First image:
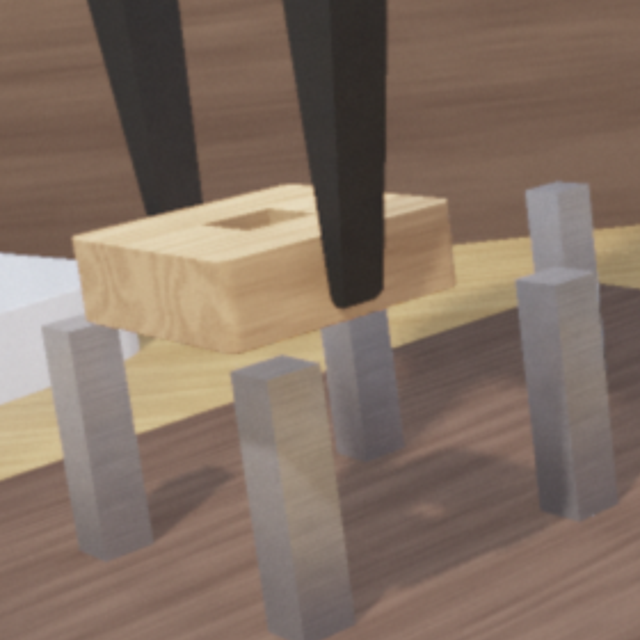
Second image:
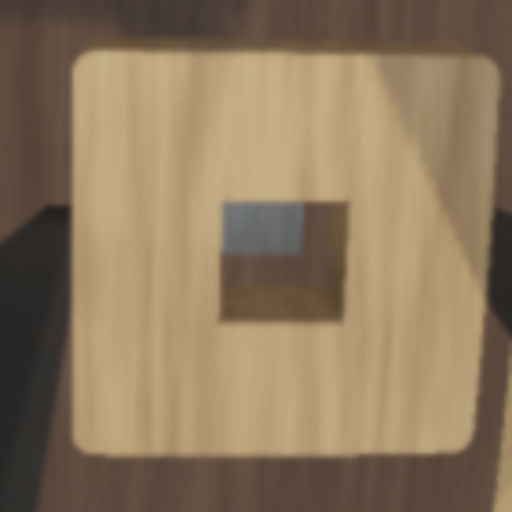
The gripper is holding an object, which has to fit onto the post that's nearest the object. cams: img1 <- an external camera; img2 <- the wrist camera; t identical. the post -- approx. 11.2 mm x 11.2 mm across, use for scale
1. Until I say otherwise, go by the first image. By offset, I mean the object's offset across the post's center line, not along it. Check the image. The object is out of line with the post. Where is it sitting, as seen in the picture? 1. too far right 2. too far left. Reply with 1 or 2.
1
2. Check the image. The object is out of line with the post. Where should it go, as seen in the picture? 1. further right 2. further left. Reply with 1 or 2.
2
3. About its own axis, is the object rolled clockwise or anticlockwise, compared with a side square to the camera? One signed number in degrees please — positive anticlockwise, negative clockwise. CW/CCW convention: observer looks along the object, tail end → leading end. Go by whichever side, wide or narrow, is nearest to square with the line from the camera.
34
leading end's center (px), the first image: (269, 303)
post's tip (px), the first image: (274, 367)
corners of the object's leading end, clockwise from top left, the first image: (80, 321), (298, 260), (462, 285), (233, 356)
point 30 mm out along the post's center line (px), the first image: (250, 195)
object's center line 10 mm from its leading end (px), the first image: (261, 246)
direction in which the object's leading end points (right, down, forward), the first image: [0.11, 0.97, 0.22]
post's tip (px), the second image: (260, 212)
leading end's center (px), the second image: (271, 230)
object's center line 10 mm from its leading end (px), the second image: (279, 252)
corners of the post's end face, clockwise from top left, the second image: (218, 170), (304, 170), (301, 253), (216, 253)
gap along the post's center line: 0.0112 m
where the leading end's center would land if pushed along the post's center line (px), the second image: (263, 208)
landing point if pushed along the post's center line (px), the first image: (278, 366)
